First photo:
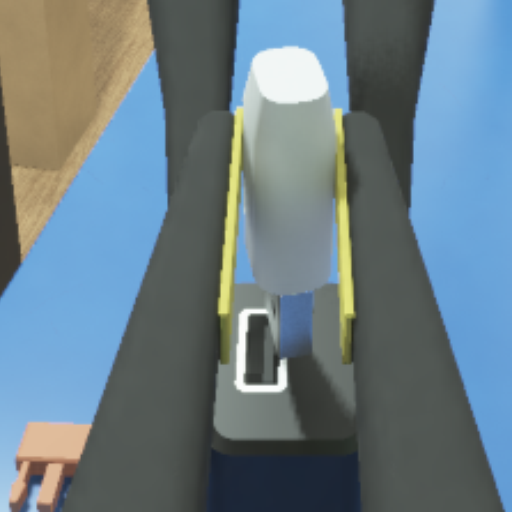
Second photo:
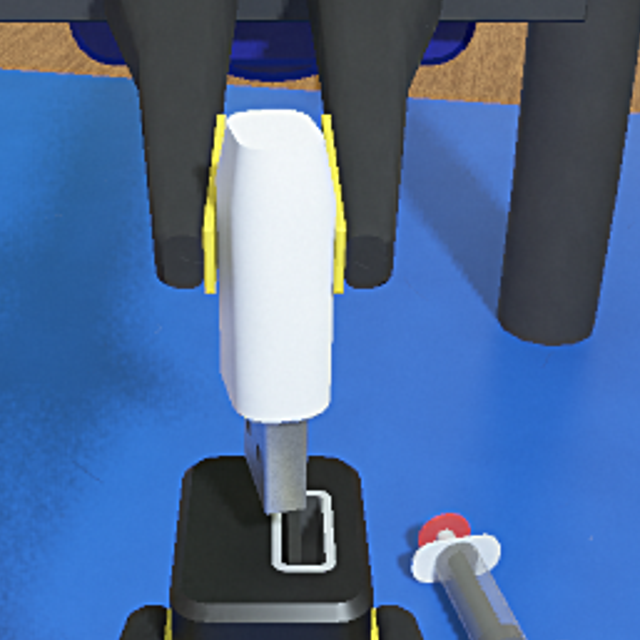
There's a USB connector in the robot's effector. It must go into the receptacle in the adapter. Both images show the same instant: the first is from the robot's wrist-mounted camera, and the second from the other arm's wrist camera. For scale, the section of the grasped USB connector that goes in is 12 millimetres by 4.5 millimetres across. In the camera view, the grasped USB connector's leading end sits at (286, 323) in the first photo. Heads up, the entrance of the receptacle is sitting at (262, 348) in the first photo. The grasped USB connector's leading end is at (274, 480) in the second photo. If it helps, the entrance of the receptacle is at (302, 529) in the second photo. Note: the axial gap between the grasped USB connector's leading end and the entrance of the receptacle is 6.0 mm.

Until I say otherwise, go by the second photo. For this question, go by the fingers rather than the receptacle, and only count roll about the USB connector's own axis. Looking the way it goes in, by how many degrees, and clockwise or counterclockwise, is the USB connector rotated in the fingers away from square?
It's rotated 12° counterclockwise away from square.

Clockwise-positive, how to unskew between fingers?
+12°

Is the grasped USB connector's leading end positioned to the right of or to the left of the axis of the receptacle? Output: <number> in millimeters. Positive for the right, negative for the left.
-3.3

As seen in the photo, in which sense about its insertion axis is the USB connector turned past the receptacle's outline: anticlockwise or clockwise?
anticlockwise

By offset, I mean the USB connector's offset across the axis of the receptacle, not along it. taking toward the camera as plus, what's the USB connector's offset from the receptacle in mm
-1.0 mm

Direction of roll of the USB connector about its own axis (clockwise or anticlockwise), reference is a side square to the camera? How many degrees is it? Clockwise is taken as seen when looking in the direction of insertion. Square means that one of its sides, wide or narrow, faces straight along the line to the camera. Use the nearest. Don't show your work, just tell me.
13 degrees anticlockwise
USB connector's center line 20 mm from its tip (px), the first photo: (287, 208)
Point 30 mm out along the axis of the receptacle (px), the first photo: (262, 177)
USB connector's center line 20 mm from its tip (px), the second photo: (274, 322)
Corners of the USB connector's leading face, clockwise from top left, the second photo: (243, 452), (281, 448), (306, 510), (265, 515)
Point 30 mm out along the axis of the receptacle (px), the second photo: (306, 291)
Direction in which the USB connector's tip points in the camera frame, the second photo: [0.00, 0.87, 0.50]
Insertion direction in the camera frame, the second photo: [0.00, 0.87, 0.50]
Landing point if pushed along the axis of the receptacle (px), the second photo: (273, 523)
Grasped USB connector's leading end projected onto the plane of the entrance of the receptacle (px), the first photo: (285, 354)
